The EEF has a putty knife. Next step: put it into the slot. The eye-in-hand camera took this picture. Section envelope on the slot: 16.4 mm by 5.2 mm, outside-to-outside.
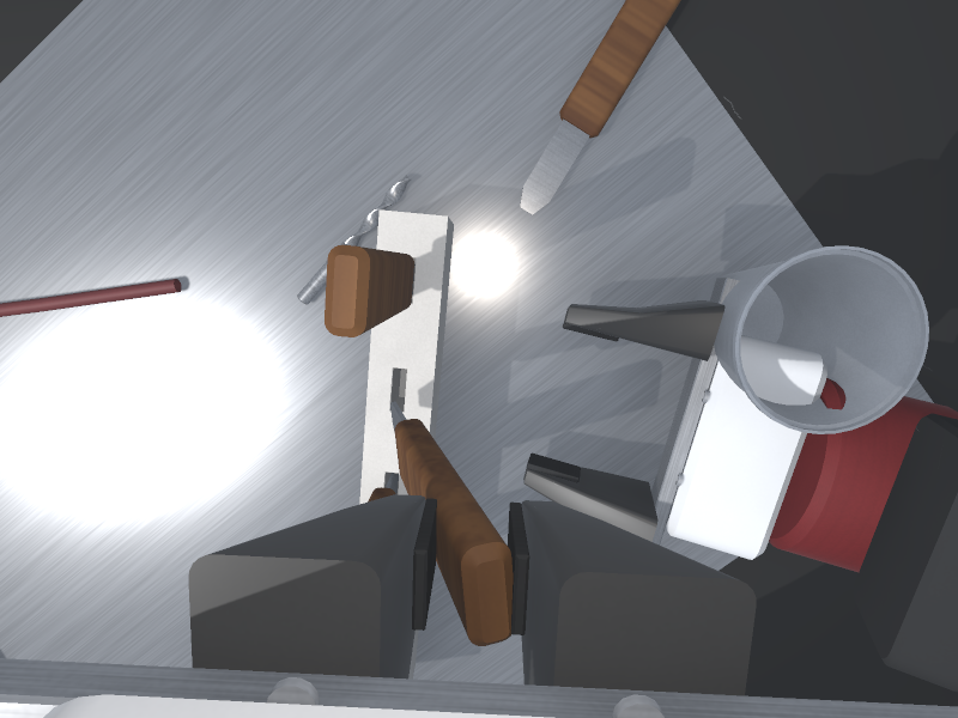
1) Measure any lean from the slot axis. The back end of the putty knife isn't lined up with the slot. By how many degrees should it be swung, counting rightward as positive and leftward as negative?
-17°
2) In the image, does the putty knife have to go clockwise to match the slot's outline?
Yes.
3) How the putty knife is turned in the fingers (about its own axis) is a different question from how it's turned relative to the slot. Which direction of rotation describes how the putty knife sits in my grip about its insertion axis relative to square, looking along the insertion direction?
Counterclockwise
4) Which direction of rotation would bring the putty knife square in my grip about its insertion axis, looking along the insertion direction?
Clockwise
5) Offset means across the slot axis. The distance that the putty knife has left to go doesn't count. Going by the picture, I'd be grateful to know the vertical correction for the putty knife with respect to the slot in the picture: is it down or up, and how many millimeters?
Up, 6 mm
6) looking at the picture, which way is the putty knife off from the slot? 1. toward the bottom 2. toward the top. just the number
1
